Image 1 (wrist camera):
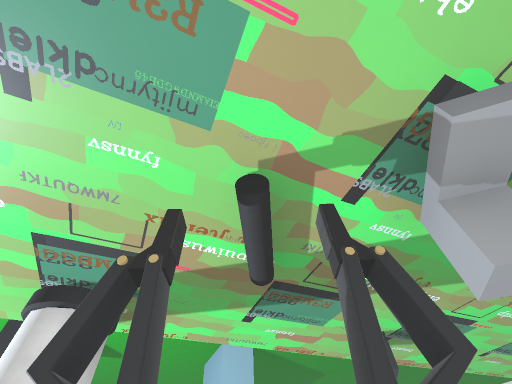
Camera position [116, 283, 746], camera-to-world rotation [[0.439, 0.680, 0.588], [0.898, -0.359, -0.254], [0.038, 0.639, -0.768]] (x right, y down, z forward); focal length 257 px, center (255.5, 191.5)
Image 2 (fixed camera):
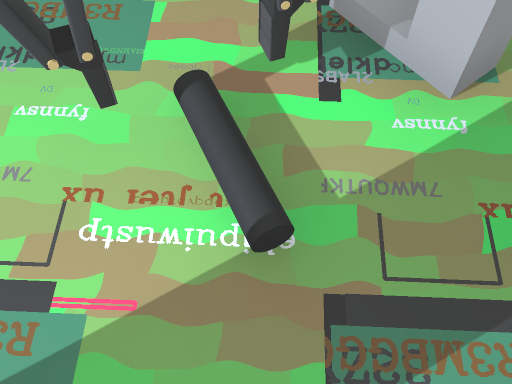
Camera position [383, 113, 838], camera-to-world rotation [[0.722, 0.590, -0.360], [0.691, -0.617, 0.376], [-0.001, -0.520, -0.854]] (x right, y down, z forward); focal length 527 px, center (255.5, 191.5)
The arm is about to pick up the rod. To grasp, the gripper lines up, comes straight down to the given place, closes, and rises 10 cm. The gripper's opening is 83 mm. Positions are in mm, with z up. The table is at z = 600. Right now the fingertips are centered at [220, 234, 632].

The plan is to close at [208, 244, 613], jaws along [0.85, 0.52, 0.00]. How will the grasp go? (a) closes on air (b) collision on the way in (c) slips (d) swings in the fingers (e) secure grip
c
